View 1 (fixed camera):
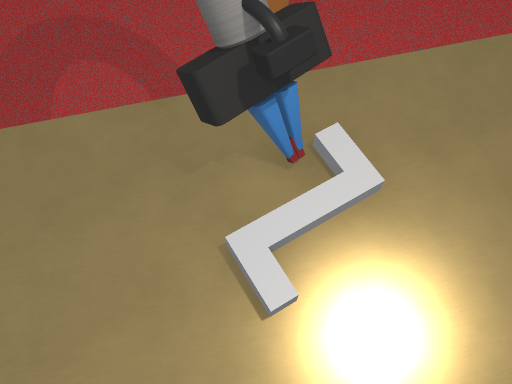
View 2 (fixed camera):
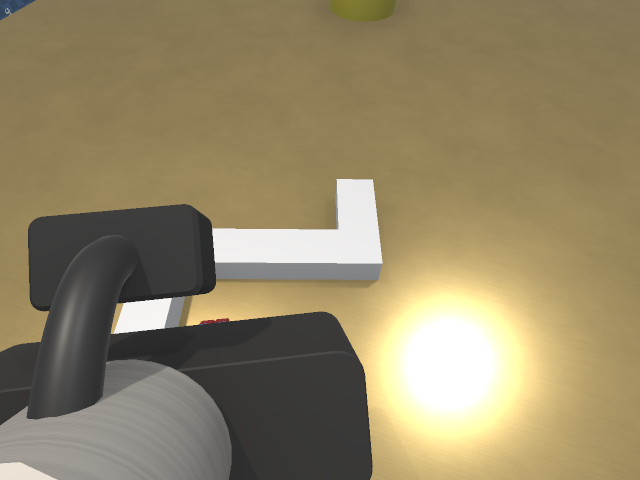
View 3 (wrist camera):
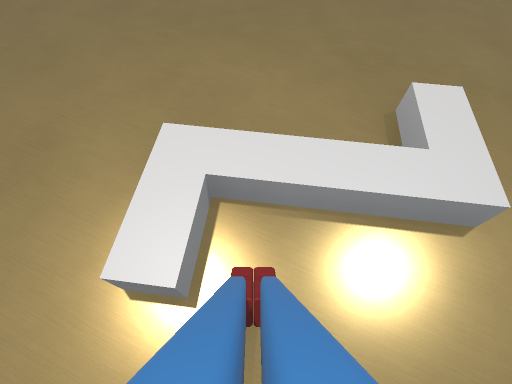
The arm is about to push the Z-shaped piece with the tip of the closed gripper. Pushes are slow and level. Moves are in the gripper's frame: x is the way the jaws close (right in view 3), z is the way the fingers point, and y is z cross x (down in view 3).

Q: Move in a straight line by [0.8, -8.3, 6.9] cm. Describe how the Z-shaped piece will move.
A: It slides, and turns clockwise by about 35° (seen from above).

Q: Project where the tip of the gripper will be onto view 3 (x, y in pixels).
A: [266, 103]

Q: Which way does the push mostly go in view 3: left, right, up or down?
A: up
